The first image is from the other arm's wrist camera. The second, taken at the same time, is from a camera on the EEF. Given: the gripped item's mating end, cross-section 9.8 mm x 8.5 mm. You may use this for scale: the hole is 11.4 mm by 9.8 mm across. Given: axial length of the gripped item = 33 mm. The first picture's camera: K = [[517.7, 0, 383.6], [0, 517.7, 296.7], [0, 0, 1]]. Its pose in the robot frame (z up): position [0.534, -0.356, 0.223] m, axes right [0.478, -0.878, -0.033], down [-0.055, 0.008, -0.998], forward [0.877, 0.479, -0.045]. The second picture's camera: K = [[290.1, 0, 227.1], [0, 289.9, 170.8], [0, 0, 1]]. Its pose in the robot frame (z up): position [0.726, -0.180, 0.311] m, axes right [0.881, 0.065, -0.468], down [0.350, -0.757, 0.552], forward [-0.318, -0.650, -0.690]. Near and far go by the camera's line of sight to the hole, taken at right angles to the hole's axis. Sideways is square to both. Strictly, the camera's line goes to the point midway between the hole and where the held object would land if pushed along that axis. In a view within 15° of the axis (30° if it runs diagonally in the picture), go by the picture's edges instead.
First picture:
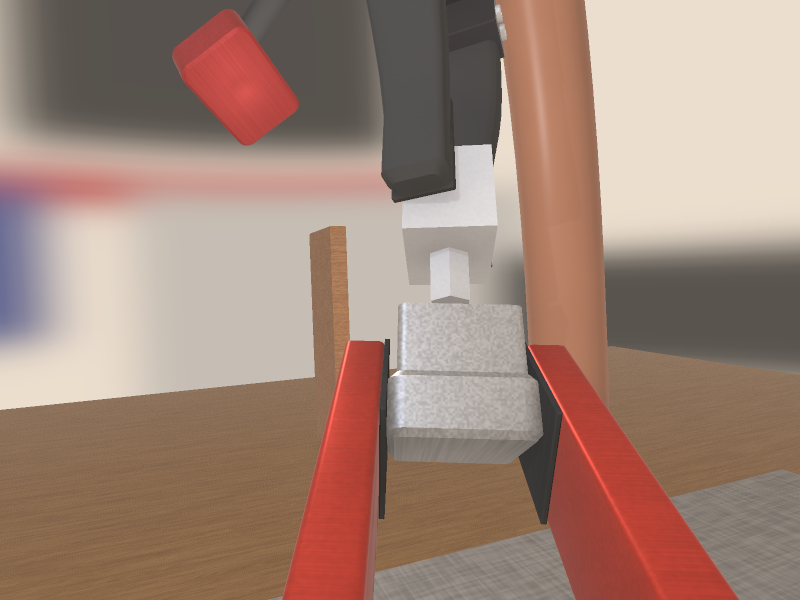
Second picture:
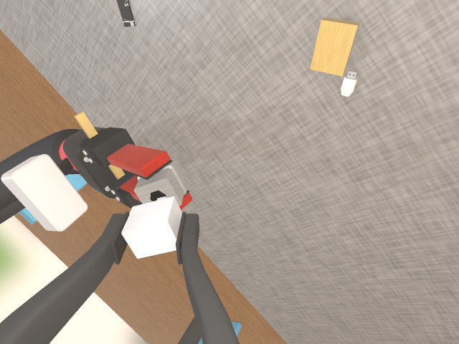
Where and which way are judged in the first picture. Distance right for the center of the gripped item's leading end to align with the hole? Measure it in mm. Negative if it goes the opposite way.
1
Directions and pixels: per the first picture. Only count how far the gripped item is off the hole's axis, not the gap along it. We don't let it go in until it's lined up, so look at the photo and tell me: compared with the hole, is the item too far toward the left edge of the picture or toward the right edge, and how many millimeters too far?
Toward the left edge, 1 mm
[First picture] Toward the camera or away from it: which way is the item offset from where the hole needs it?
Away
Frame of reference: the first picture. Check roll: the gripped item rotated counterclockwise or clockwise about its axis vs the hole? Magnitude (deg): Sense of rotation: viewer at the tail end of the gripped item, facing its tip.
Clockwise, 5°
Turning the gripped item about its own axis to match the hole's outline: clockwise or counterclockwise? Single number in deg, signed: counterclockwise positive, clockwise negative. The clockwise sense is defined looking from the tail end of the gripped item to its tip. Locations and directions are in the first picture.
5
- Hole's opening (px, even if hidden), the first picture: (453,329)
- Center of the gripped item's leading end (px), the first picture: (450,305)
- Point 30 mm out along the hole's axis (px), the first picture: (450,207)
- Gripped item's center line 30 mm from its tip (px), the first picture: (447,194)
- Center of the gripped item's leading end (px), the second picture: (163,202)
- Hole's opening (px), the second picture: (158,197)
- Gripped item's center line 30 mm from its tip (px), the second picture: (153,236)
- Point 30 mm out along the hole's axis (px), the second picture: (147,228)
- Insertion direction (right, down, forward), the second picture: [0.00, -0.51, 0.86]
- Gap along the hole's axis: 8 mm
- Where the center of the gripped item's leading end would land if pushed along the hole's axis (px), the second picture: (166,194)
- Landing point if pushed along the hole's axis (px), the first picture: (451,340)
